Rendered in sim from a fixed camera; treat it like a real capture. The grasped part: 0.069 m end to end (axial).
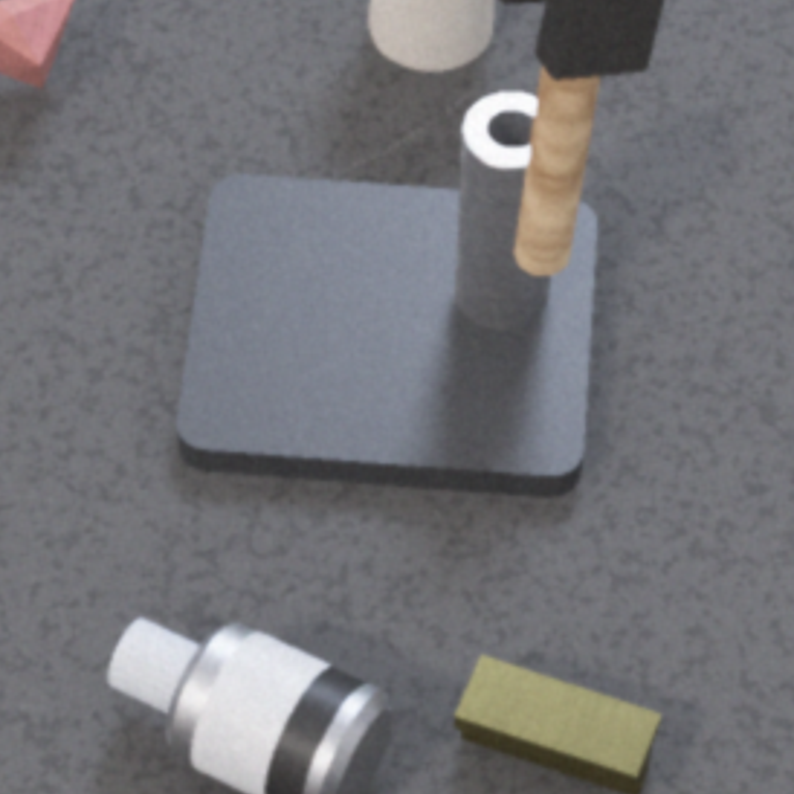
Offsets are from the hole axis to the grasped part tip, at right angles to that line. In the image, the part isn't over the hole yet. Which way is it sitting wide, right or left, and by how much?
Right, 5.8 mm
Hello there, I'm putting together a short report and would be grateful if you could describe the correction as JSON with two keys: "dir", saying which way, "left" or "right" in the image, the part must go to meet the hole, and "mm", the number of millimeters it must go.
{"dir": "left", "mm": 5.8}
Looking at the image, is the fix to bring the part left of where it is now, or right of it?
The fix is to bring it left.
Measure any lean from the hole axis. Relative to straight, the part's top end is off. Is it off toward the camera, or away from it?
toward
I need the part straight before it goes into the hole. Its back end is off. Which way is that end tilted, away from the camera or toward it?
Toward the camera.
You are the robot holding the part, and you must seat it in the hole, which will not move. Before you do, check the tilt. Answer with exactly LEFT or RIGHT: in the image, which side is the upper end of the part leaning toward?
RIGHT
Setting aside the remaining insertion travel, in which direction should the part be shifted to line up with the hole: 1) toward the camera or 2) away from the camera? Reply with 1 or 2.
2
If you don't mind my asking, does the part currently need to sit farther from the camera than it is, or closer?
farther
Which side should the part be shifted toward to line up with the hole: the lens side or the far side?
the far side
